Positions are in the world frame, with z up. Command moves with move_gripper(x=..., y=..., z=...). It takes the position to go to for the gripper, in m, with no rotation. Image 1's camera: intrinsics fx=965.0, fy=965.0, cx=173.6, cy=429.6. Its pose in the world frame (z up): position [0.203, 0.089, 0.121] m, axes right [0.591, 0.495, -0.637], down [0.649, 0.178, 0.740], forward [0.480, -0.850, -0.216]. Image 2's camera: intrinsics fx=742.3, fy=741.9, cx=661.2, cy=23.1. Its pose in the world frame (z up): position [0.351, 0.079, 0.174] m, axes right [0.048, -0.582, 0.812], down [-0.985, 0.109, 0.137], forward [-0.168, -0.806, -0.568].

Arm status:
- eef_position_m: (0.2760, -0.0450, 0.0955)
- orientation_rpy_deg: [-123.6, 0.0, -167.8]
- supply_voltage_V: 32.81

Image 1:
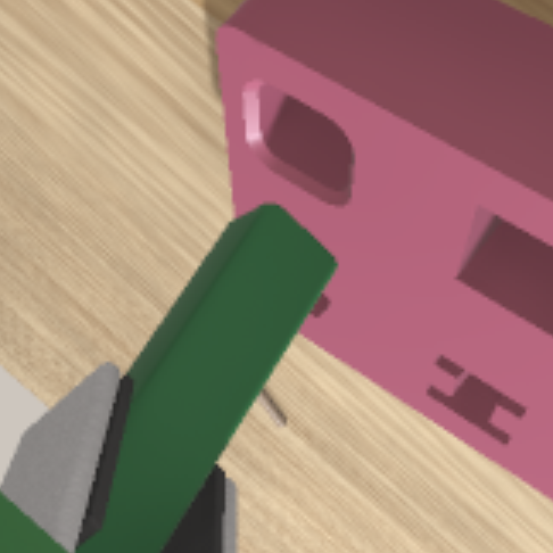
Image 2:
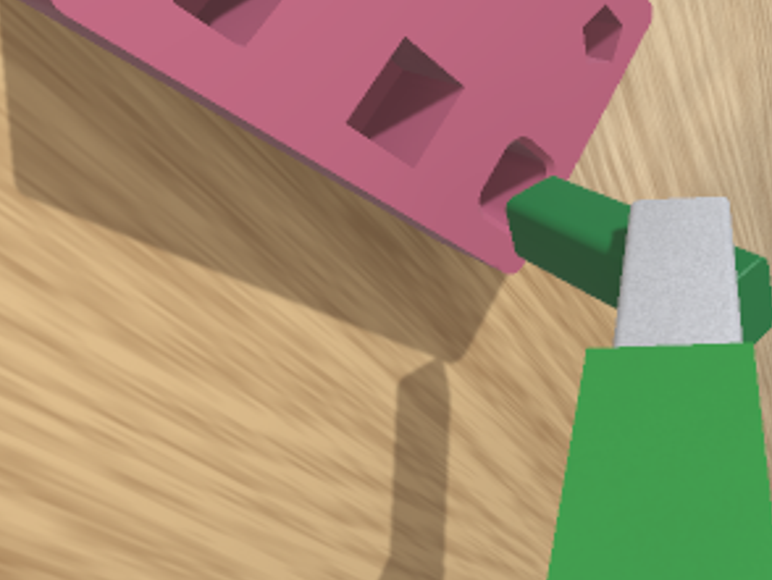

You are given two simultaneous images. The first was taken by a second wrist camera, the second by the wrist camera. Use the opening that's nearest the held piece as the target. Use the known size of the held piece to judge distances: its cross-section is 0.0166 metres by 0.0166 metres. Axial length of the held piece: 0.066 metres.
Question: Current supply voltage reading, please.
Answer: 32.81 V
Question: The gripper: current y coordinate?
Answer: -0.0450
